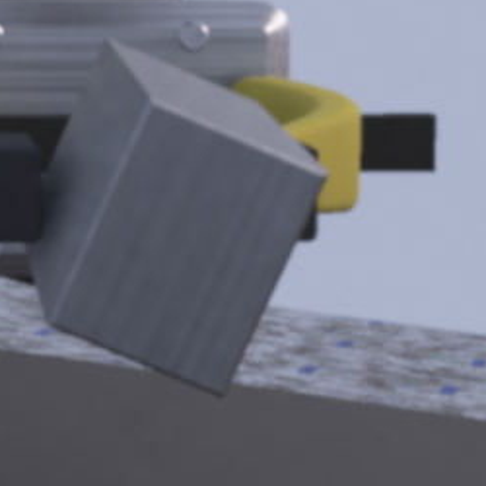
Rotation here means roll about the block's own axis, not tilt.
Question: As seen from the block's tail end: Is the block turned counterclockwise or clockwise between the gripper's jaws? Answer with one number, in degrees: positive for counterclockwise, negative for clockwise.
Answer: +23
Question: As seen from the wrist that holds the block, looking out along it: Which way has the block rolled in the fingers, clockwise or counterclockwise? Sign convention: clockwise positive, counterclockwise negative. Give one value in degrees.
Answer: -23
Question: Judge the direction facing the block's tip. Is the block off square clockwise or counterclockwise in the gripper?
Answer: clockwise
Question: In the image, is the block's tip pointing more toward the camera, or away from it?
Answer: toward
